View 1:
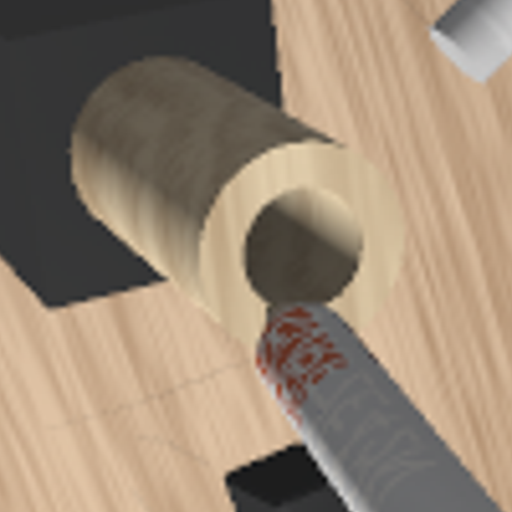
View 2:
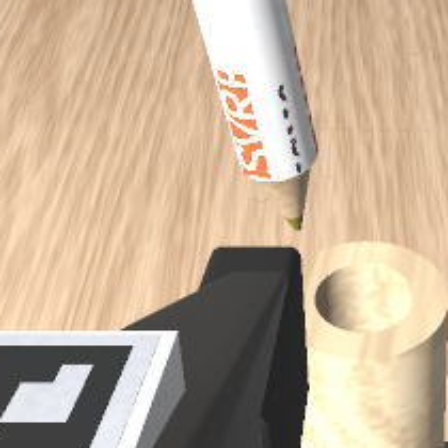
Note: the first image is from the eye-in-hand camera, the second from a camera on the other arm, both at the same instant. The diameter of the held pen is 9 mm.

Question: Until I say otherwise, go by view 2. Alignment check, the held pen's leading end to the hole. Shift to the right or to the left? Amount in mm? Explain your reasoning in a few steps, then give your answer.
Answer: Leading end at (297, 228), hole at (364, 296)
Gap along the axis ≈ 11.2 mm
Pushed straight in, it lands at (304, 295)
Its miss has a component of 59.6 px to the left
Scale that way ≈ 7.89 px/mm
Offset = 59.6 / 7.89 = 7.6 mm
So: 7.6 mm right
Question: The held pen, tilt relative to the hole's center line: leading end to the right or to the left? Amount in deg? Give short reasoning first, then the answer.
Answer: Leading end at (297, 228)
20 mm back along its center line: (262, 91)
If it were straight, that would be at (283, 85)
The difference has a component of 20.9 px to the left
At about 9.37 px/mm, that's 20.9 / 9.37 = 2.2 mm
Its rear end leans asin(2.2 / 20) = 6° that way, so its leading end points to the right
So: 6° right
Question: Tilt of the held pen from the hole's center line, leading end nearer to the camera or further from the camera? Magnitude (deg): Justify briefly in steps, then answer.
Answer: If it were straight, the held pen would be seen about 50° from end-on
It's seen about 49° from end-on
Its rear end leans 50 - 49 = 1° nearer to the camera, so its leading end points further from the camera
So: 1° further
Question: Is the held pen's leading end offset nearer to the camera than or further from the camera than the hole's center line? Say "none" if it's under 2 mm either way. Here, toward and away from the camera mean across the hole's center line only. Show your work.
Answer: View 2: leading end at (297, 228), hole at (364, 296)
View 1: leading end at (271, 307), hole at (303, 250)
Let g be the gap along the axis, d the offset away from view 2's camera, and s the offset to the right in view 2
s ≈ -7.6 mm
In view 2 it looks 8.5 mm out along the axis: 0.72 g + 0.69 d + 0.03 s = 8.5
In view 1 it looks 0.6 mm out along the axis: 0.44 g - 0.77 d + 0.47 s = 0.6
Solving: g = 11.2 mm, d = 1.0 mm
So: none
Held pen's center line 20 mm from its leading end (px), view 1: (333, 390)
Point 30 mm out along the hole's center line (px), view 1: (429, 337)
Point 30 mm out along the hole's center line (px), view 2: (355, 95)
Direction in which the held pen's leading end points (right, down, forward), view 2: [0.13, 0.73, 0.67]
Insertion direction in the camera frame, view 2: [0.03, 0.76, 0.65]
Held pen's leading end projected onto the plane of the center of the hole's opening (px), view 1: (231, 275)
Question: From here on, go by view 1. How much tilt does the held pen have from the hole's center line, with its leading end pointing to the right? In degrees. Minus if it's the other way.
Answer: 6
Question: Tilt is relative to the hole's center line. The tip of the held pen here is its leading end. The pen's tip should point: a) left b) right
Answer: a
